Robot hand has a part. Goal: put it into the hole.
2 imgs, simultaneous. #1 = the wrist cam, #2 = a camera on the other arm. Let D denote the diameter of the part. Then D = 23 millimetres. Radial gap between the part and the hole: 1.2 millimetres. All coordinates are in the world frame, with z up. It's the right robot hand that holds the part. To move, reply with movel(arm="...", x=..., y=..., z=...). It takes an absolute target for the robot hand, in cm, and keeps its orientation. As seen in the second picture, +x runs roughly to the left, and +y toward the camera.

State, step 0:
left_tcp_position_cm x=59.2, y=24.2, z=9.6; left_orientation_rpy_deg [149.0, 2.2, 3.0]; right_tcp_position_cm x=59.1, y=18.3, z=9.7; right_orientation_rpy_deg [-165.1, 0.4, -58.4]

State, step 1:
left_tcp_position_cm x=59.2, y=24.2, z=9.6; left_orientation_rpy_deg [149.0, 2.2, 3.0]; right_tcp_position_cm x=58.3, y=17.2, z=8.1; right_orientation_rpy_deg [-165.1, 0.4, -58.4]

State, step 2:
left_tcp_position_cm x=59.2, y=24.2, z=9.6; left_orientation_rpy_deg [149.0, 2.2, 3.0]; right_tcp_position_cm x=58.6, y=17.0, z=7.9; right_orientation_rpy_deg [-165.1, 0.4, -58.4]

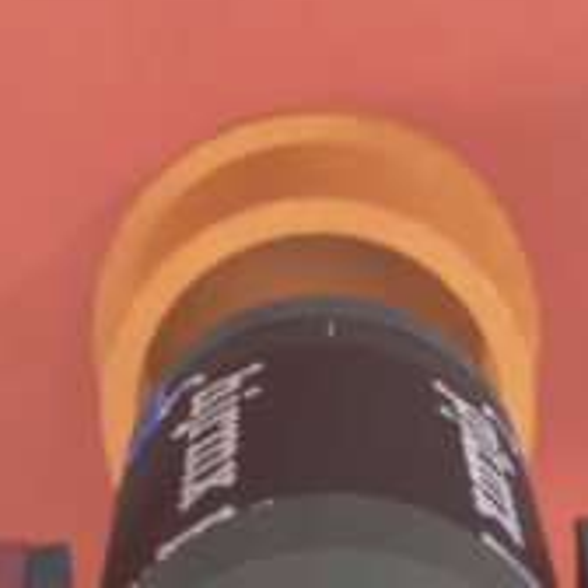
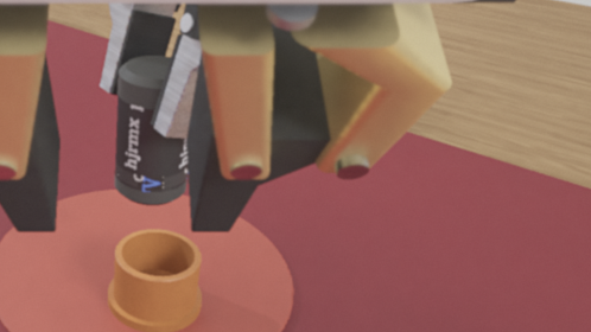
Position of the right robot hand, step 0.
x=59.1, y=18.3, z=9.7
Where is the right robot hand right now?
x=58.6, y=17.0, z=7.9
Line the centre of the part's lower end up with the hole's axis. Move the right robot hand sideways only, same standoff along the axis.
movel(arm="right", x=58.2, y=16.7, z=7.9)
